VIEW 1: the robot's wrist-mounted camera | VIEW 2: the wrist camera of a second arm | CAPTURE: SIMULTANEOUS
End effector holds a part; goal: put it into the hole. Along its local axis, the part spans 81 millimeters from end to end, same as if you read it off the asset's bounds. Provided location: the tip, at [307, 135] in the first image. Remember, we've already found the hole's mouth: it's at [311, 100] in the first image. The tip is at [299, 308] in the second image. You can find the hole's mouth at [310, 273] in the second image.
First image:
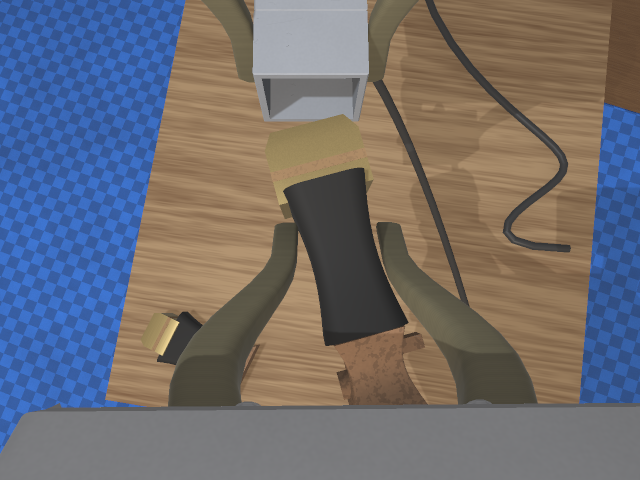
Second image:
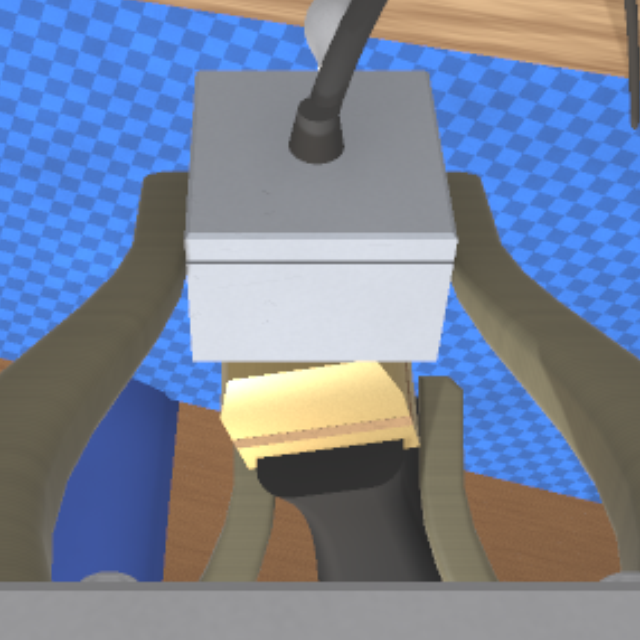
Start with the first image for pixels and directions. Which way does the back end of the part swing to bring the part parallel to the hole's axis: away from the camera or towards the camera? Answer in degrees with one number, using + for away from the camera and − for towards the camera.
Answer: -4
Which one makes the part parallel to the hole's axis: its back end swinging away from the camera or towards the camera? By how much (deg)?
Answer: 4° towards
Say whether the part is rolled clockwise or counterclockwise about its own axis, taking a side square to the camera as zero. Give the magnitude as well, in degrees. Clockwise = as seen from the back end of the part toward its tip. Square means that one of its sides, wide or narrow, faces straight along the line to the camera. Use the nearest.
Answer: 4° clockwise
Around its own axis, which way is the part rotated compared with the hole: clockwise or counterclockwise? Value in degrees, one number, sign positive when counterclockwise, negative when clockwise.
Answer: 1
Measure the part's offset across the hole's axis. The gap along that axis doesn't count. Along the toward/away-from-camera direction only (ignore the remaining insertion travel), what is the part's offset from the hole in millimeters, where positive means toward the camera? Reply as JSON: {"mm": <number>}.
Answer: {"mm": -2}
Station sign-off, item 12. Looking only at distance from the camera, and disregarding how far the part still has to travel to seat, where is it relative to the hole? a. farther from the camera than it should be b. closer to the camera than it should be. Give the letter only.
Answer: a
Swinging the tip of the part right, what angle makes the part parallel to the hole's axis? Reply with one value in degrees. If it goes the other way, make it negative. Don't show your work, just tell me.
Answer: 15
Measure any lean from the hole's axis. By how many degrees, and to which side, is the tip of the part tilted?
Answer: 15° to the left
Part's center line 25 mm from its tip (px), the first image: [329, 213]
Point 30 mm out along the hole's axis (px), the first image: [311, 195]
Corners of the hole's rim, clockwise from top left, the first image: [261, 78], [360, 78], [352, 119], [270, 119]
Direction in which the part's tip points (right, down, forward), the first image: [-0.27, -0.96, 0.10]
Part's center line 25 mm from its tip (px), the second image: [334, 395]
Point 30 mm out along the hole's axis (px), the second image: [304, 400]
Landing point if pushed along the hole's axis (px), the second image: [300, 261]
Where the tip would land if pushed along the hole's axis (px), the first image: [307, 103]
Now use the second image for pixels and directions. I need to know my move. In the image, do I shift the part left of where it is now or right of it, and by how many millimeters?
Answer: Right of it, 1 mm
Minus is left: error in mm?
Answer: -1 mm
